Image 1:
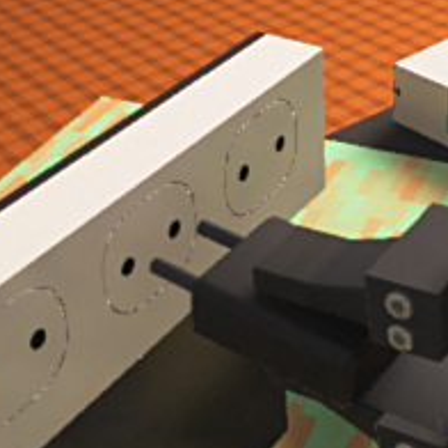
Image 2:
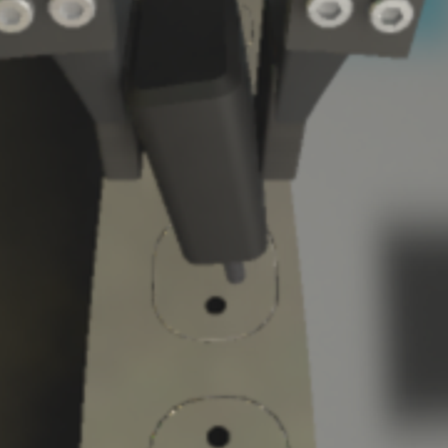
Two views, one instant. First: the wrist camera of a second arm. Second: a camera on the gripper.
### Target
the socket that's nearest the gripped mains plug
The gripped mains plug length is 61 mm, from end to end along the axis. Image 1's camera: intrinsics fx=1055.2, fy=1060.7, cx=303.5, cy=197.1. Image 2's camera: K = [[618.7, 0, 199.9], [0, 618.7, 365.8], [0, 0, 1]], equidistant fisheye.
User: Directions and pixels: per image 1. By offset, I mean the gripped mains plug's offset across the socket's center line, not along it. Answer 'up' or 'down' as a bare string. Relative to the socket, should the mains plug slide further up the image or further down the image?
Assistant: down
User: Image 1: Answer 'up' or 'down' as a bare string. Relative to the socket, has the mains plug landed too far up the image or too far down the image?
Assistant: up
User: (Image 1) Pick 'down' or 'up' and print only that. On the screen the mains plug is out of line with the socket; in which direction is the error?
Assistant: up
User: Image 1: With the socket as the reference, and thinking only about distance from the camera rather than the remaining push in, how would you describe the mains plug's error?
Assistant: Closer to the camera than the target
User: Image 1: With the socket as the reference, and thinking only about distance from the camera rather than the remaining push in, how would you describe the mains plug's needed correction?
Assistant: Further from the camera
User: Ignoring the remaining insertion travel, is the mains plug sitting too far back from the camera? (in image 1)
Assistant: No.
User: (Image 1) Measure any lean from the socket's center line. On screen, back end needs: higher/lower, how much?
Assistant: Higher, 4°
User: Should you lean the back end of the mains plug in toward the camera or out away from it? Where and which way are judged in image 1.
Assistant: toward
